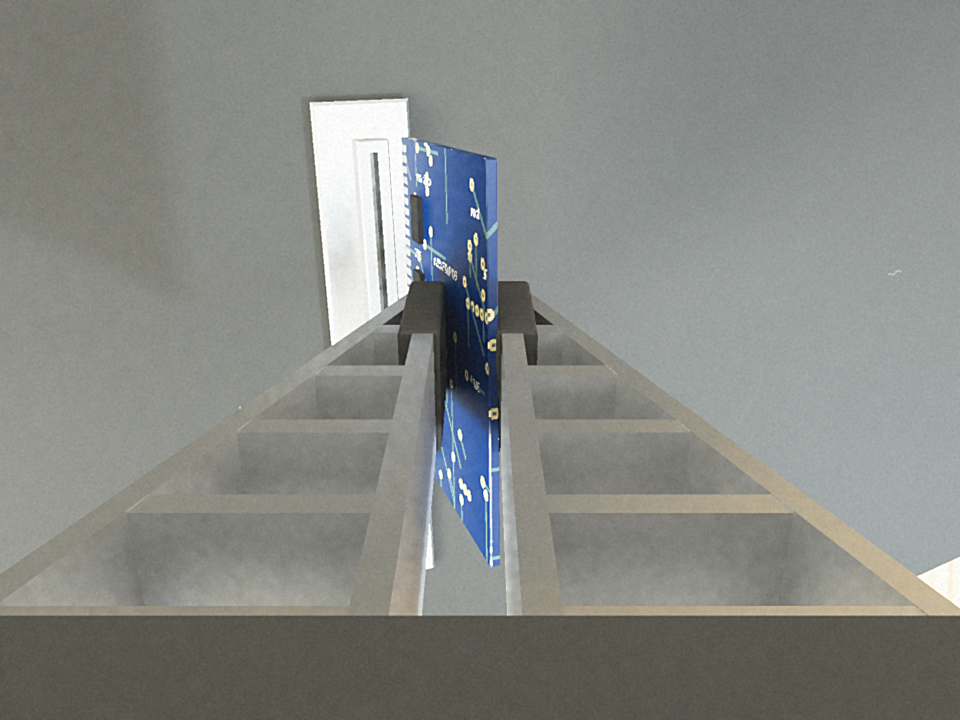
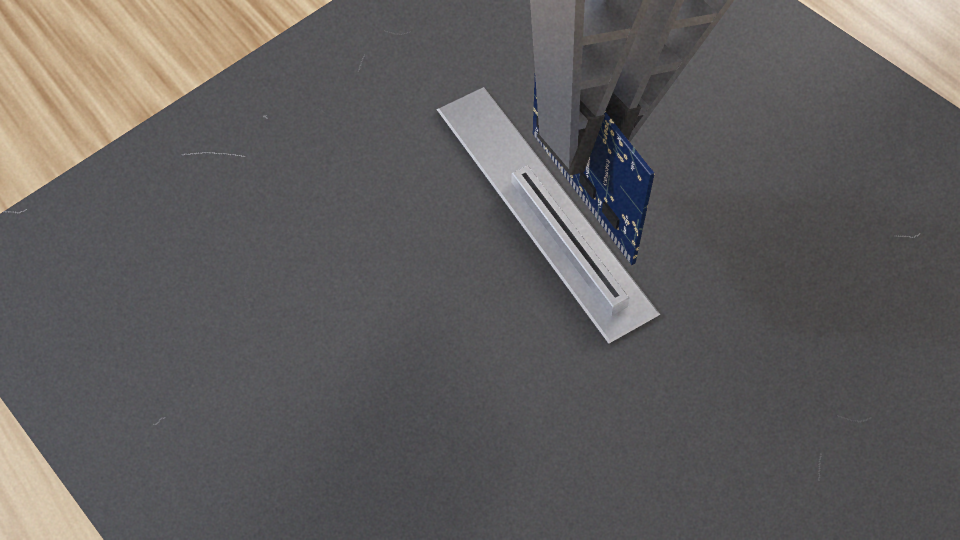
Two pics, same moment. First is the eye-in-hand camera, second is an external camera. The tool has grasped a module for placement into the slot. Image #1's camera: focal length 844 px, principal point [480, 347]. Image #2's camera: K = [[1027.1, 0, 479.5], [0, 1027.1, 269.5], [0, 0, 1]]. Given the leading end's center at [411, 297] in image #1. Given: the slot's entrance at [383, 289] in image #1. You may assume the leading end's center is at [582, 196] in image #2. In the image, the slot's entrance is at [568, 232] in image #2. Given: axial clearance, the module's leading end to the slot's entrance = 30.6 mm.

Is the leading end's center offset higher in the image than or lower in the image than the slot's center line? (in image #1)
higher
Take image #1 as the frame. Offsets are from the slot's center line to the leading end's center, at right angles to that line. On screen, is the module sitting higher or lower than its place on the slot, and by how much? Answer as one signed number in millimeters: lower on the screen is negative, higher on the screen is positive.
+5.3 mm
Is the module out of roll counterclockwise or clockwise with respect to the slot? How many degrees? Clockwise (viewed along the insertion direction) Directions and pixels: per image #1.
1 degree clockwise
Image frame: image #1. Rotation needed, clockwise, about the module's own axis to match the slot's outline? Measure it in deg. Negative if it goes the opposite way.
-1
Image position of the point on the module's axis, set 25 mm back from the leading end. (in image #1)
[444, 330]
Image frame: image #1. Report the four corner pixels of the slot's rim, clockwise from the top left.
[369, 155], [378, 155], [395, 410], [387, 412]
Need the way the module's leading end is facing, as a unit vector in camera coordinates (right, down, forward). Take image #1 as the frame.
[-0.31, -0.28, 0.91]
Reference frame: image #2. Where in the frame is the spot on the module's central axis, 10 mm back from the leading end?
[583, 179]
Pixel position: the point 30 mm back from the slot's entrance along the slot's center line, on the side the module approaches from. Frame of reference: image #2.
[573, 187]
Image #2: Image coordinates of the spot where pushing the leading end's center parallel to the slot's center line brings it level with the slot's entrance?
[576, 242]
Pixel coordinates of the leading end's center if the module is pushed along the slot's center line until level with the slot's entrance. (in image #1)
[381, 268]
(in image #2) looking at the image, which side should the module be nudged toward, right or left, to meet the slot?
left
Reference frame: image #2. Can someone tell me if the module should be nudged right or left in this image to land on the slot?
It should be nudged left.
